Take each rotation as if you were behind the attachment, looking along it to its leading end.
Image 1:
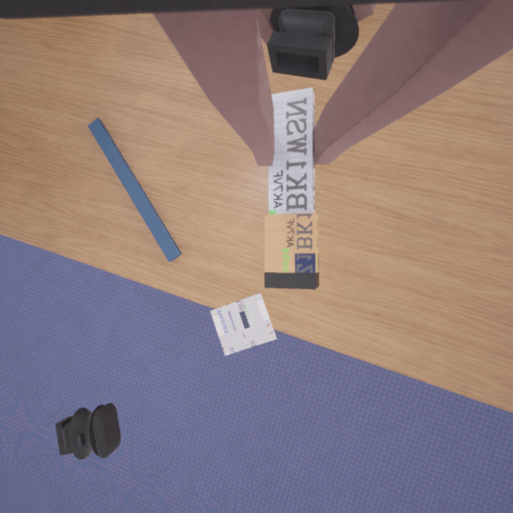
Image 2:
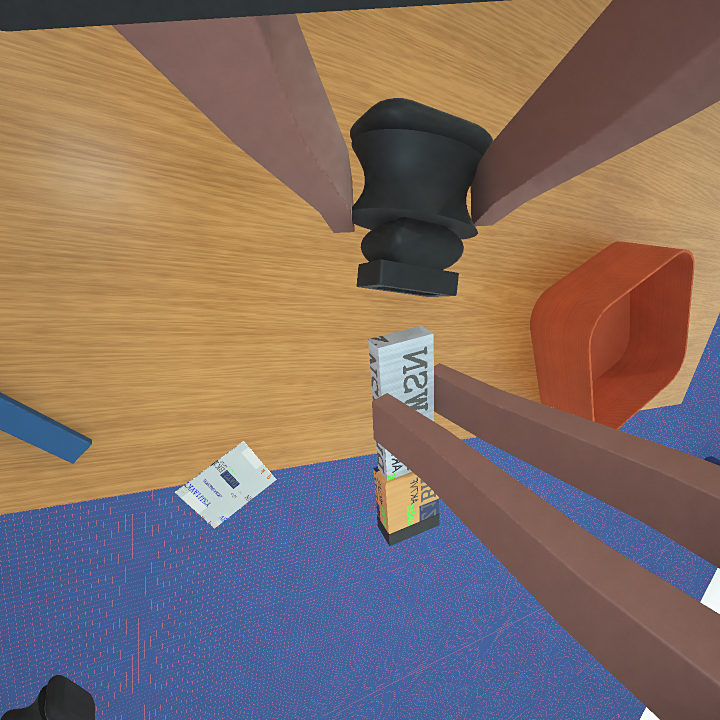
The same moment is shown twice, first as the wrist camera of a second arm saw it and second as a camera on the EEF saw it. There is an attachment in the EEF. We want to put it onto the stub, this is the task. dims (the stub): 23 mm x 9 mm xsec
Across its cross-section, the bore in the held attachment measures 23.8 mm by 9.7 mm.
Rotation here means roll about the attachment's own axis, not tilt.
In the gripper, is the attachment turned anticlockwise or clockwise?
Anticlockwise
